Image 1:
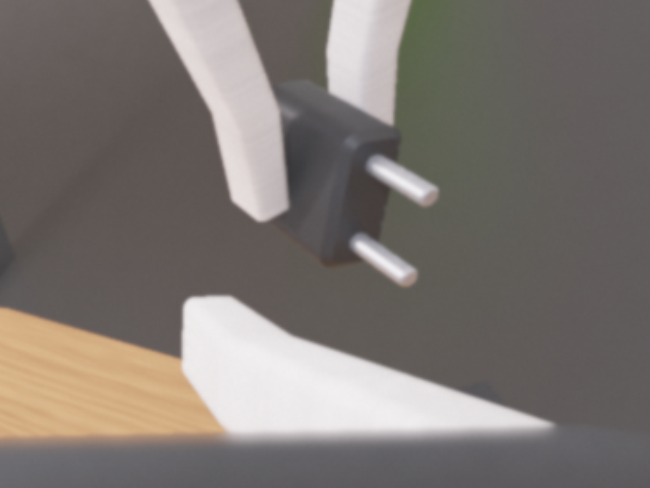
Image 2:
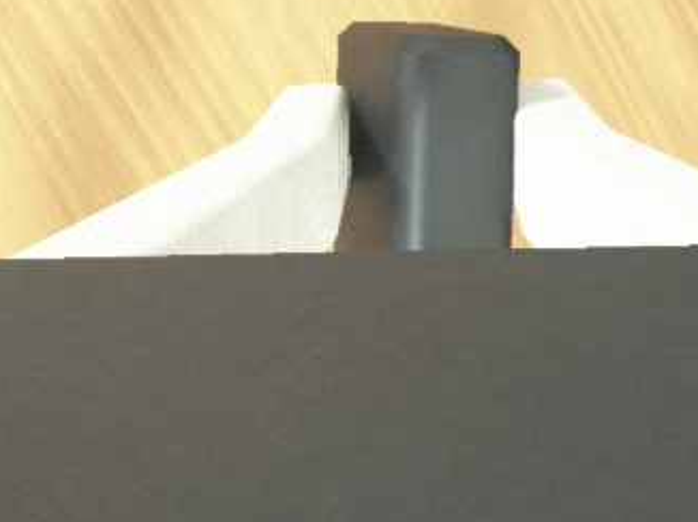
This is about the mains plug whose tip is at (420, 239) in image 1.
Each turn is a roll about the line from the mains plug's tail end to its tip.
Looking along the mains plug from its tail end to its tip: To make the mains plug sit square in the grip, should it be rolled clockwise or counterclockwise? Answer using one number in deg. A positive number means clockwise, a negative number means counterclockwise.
19
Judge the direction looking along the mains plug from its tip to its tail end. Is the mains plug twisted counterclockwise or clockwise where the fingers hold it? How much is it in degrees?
19 deg clockwise
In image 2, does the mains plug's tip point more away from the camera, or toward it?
Away
